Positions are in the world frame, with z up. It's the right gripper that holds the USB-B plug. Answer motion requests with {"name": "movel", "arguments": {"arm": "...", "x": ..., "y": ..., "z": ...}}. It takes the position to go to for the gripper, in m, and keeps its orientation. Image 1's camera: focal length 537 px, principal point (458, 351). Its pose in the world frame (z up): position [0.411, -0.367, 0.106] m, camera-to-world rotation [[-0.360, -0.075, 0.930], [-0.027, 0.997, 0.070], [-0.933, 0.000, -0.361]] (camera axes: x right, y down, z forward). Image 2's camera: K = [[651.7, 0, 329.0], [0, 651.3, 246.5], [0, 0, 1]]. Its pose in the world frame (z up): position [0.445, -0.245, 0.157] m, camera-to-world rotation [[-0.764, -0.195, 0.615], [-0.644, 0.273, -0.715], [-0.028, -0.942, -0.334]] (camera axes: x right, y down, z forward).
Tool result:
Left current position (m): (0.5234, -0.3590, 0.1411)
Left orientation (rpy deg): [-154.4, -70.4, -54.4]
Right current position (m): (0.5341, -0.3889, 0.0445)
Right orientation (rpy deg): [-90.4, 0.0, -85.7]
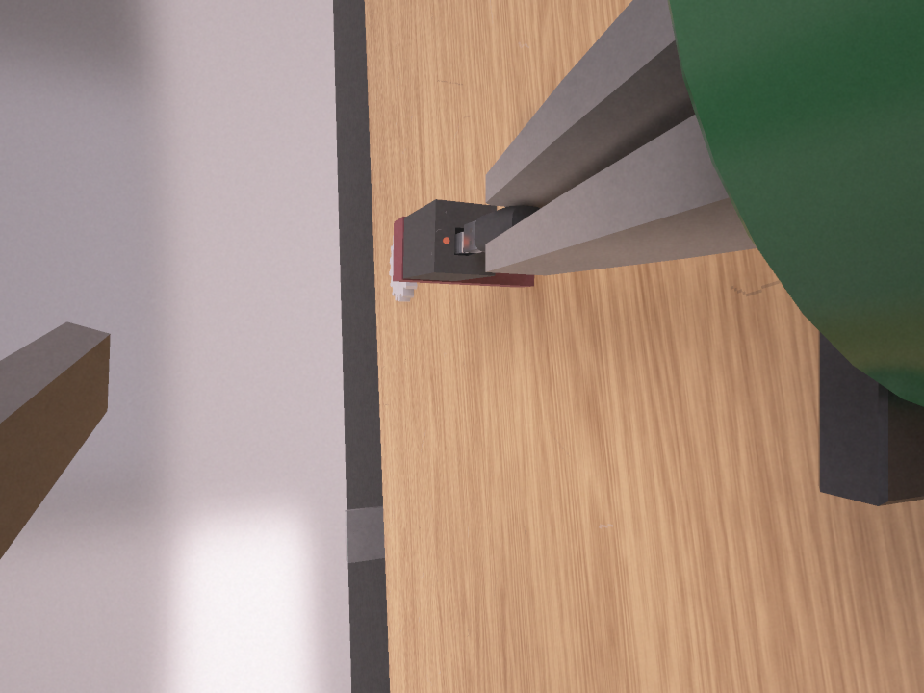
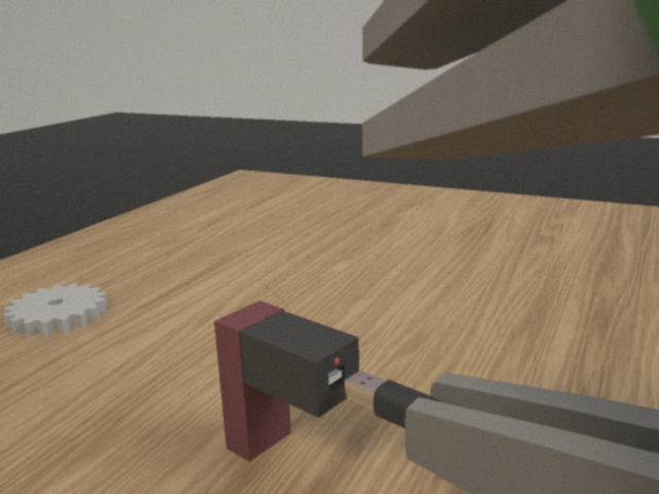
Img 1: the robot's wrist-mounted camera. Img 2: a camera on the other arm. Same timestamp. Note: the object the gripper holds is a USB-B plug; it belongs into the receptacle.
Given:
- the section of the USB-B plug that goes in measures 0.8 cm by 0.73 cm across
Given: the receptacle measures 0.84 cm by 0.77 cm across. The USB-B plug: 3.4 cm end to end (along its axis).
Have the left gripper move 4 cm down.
{"name": "movel", "arguments": {"arm": "left", "x": 0.5234, "y": -0.3590, "z": 0.1011}}
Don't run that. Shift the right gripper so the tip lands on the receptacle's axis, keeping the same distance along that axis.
{"name": "movel", "arguments": {"arm": "right", "x": 0.5341, "y": -0.3889, "z": 0.0445}}
